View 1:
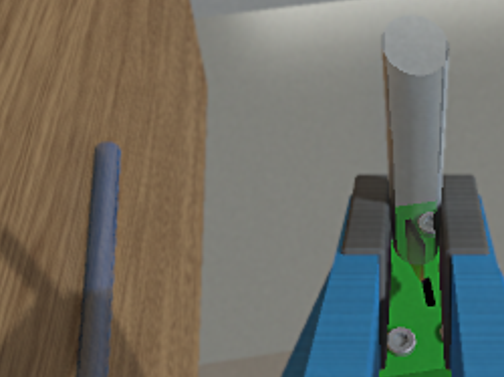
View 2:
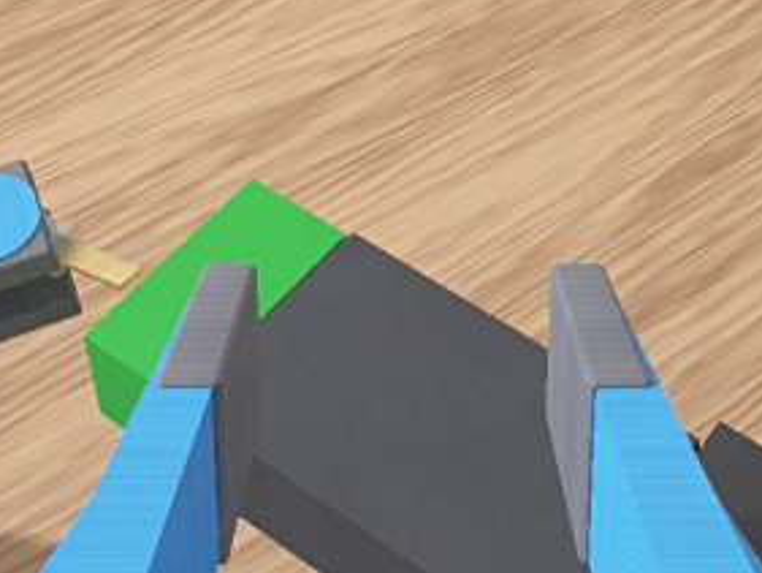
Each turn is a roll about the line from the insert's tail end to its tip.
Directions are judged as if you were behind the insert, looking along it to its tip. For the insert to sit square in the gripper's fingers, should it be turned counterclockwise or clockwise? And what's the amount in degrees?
Clockwise, 27°

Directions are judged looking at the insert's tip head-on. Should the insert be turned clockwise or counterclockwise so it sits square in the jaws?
Counterclockwise

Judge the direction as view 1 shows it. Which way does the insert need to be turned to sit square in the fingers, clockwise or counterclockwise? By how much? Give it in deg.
Clockwise, 27°

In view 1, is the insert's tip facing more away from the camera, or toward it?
Away

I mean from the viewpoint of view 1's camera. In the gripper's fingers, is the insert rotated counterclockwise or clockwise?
Counterclockwise
